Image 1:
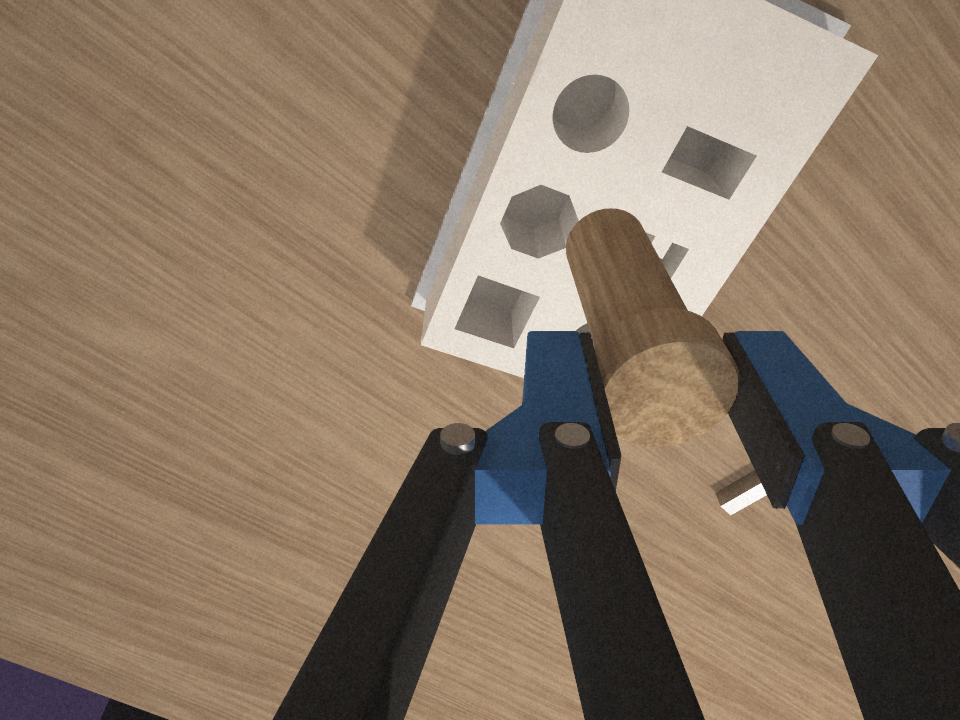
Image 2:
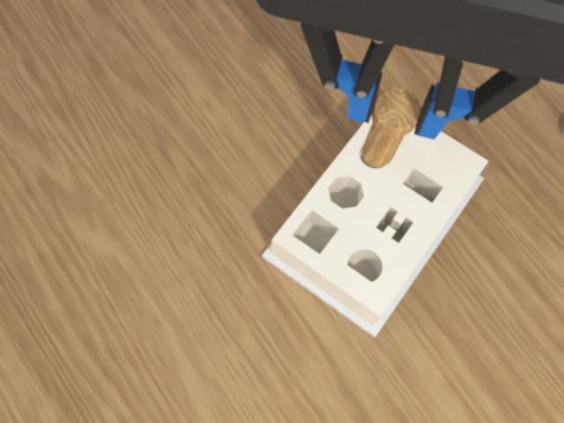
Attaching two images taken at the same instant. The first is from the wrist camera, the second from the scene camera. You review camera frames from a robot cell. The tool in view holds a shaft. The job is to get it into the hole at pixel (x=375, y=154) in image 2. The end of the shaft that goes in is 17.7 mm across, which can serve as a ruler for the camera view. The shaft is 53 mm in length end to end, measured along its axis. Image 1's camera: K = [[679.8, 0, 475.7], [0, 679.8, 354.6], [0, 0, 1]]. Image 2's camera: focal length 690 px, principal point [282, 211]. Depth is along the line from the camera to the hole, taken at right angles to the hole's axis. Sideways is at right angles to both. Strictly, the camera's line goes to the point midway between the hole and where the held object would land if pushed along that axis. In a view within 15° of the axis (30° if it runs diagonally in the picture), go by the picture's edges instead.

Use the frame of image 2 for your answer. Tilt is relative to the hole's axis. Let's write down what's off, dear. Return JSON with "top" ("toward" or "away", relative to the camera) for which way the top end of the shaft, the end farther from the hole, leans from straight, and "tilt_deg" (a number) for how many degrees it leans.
{"top": "toward", "tilt_deg": 1.5}
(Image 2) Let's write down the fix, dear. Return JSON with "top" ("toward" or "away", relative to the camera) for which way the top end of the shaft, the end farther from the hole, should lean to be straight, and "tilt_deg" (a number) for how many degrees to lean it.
{"top": "away", "tilt_deg": 1.5}
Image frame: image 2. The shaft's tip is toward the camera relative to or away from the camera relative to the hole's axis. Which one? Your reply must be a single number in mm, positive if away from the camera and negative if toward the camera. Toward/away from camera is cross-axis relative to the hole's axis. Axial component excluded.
-18.0
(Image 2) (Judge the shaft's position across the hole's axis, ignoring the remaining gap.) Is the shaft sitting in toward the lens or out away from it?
in
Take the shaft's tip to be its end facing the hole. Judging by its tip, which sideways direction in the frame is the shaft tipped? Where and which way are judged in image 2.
Left
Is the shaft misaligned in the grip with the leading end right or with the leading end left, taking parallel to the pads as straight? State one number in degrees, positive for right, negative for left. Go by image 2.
-2.4
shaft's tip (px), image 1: [605, 245]
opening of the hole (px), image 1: [590, 115]
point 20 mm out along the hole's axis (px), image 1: [602, 139]
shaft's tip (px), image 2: [377, 152]
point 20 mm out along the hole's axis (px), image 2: [380, 139]
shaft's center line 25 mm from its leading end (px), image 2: [386, 132]
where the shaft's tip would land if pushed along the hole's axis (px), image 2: [368, 179]
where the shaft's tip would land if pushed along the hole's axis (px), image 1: [583, 183]
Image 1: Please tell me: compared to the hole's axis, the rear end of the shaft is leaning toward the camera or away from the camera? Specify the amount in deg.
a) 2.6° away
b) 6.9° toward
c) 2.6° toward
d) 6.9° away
a
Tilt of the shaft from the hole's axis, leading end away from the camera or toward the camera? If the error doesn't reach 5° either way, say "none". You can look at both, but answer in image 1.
none
